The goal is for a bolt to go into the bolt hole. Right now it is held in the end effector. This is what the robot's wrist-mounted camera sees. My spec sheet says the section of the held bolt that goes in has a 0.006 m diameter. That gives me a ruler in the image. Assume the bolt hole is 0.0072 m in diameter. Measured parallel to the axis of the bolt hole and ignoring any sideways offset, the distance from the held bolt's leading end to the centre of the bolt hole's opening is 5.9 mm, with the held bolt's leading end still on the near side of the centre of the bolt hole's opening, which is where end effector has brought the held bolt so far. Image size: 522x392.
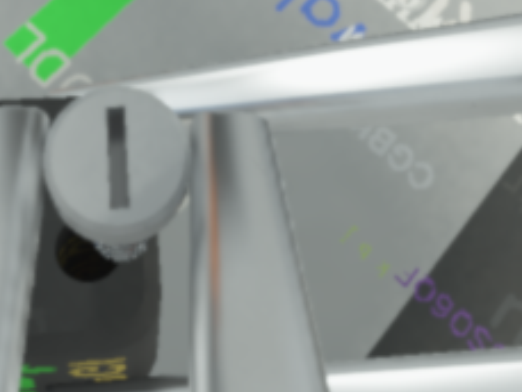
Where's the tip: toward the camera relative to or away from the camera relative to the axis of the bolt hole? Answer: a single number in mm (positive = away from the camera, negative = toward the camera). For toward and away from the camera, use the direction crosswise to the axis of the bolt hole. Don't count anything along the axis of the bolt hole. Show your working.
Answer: Tip at (122, 232), bolt hole at (88, 248)
Gap along the axis ≈ 5.9 mm
Pushed straight in, it lands at (122, 249)
Its miss has a component of 3.8 px toward the camera
Scale that way ≈ 9.44 px/mm
Offset = 3.8 / 9.44 = 0.4 mm
=> -0.4
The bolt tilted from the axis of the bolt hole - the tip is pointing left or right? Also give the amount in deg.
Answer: 1° right
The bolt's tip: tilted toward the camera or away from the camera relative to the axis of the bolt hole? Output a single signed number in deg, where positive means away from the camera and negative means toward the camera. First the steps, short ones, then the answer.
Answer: If it were straight, the bolt would be seen about 18° from end-on
It's seen about 9° from end-on
Its tail end leans 18 - 9 = 9° toward the camera, so its tip points away from the camera
=> +9
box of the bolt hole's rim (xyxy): [54, 215, 122, 282]
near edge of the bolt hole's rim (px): (90, 282)
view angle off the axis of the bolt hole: 17°
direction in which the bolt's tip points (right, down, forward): [-0.02, 0.40, 0.91]
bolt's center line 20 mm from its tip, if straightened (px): (120, 161)
